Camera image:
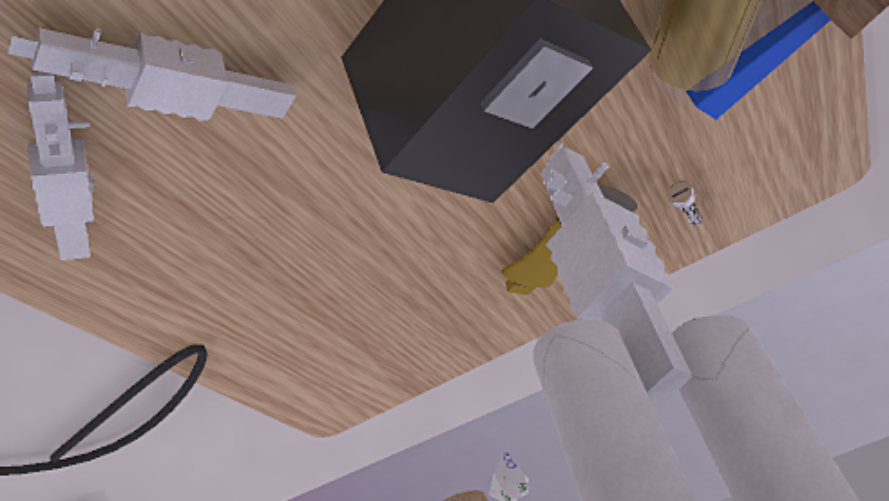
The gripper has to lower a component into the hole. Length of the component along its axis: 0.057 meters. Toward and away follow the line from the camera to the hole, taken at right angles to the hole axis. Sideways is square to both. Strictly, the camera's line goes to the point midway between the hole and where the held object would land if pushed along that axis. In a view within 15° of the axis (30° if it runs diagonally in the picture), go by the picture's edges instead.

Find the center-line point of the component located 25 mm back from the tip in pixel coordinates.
x=595, y=237

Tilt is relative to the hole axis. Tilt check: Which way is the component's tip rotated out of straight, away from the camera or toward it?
The tip is rotated 20° away from the camera.

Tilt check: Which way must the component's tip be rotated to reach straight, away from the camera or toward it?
The tip must be rotated 20° toward the camera.

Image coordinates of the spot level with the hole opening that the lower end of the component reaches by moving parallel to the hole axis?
x=529, y=99

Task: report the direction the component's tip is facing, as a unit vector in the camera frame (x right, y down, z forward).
[-0.07, -0.63, 0.78]

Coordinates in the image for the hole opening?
x=538, y=89

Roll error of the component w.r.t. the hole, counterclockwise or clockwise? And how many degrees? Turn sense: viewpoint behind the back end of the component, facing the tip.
Unclear from this view: somewhere between 15° clockwise and 15° counterclockwise. I'd look again from closer, or from another side.

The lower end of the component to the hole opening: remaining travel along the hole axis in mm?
13.5 mm

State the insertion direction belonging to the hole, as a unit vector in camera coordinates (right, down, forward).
[-0.25, -0.80, 0.54]

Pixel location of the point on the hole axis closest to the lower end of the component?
x=565, y=143

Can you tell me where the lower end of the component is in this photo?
x=556, y=152

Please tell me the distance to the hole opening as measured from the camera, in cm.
17.1 cm

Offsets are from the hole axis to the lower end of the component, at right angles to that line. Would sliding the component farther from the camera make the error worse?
Yes

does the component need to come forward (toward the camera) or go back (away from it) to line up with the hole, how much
forward, 1.2 mm
